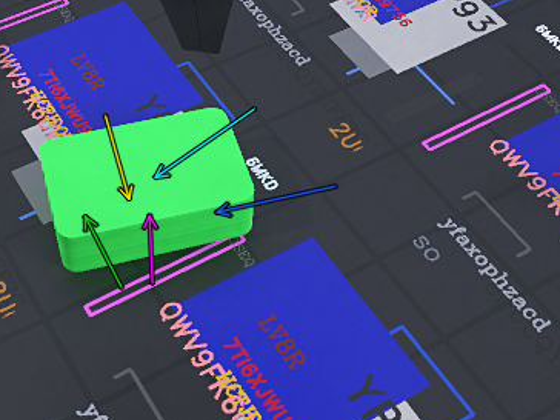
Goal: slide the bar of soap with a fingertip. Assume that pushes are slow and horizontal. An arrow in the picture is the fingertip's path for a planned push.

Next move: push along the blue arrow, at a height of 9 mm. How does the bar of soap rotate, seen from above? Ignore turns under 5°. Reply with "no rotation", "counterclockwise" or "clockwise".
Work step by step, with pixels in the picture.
The push goes from (335, 186) to (217, 212).
In the picture, it goes mostly left.
The center of mass is at (146, 187). Projected to the push's height, it's at (146, 192).
The push's line passes below the center of mass.
Pushing left, below the center of mass, turns it clockwise.
Answer: clockwise
